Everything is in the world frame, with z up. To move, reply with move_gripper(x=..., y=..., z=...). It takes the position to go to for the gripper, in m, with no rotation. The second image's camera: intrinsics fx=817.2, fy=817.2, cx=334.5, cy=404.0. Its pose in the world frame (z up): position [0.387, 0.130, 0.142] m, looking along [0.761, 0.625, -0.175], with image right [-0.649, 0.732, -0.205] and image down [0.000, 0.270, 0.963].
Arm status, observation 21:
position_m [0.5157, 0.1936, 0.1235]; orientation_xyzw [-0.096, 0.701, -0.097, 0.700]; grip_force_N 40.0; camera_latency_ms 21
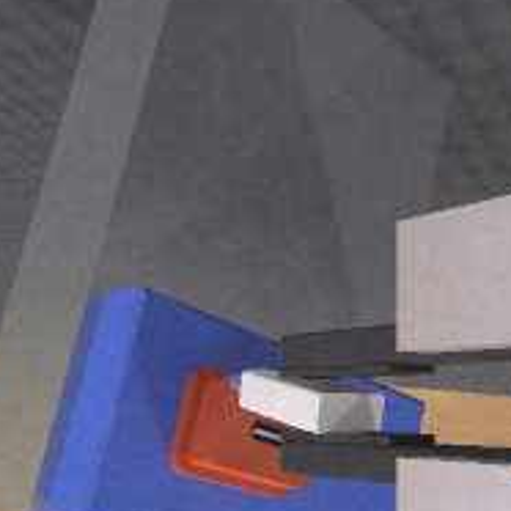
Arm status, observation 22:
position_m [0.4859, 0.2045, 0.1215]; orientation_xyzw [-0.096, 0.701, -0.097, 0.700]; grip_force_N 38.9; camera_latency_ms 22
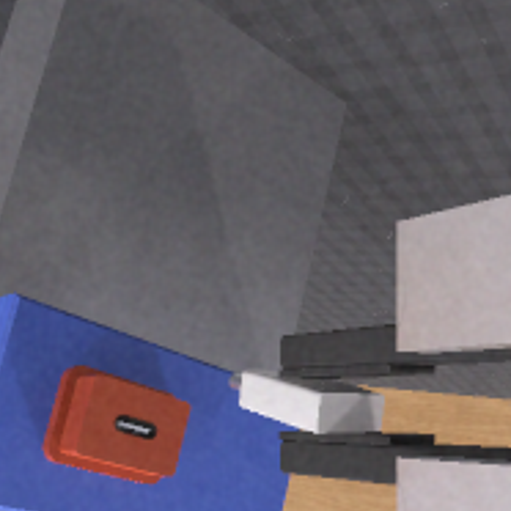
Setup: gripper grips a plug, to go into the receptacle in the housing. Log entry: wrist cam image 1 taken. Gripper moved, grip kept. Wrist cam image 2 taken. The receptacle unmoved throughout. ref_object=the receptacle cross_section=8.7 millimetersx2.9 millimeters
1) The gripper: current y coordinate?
0.2045 m

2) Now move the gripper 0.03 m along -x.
move_gripper(x=0.4559, y=0.2045, z=0.1215)

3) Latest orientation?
[-0.096, 0.701, -0.097, 0.700]
